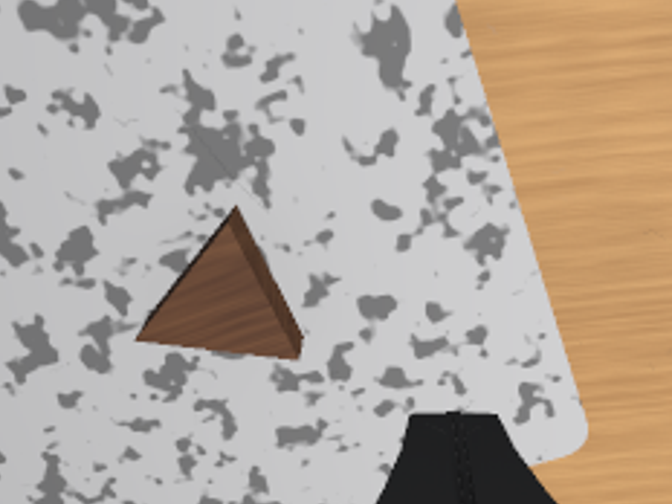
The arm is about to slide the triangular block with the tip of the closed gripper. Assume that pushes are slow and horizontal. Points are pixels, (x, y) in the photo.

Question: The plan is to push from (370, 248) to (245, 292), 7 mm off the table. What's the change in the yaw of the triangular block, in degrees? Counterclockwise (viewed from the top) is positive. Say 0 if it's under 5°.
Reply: 0

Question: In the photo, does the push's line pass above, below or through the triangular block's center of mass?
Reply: Through it

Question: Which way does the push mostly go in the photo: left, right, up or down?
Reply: left
